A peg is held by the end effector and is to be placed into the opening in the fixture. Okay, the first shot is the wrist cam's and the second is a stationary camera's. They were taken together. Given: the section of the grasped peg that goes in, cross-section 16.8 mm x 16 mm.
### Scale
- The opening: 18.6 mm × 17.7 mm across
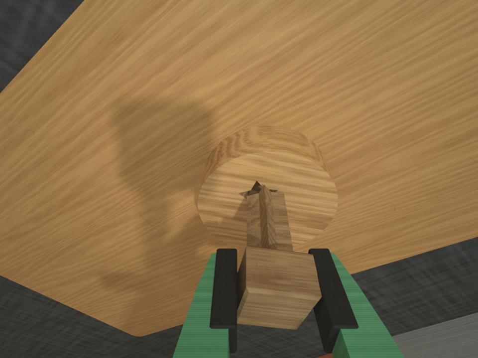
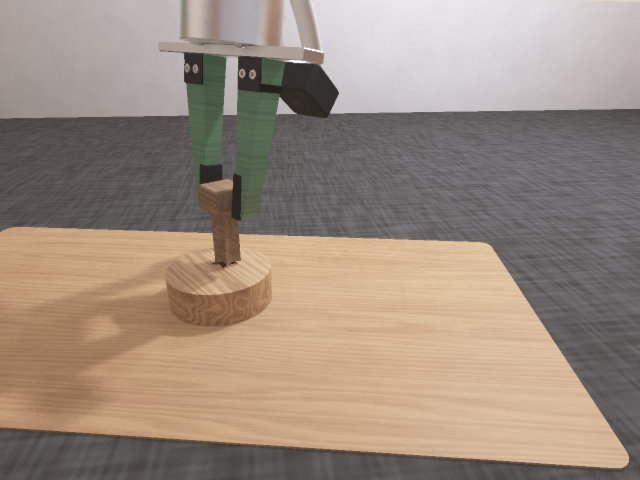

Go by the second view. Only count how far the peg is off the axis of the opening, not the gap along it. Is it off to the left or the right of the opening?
right

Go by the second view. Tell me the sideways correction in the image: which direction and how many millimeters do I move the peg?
Left, 3 mm

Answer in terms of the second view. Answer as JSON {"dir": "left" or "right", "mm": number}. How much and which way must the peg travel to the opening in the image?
{"dir": "left", "mm": 3}

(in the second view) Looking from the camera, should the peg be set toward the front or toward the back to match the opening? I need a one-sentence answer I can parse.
It should be set toward the back.

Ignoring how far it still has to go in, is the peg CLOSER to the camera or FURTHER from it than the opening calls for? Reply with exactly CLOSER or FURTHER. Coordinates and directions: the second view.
CLOSER

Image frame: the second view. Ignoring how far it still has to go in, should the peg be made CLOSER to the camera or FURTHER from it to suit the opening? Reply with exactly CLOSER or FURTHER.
FURTHER
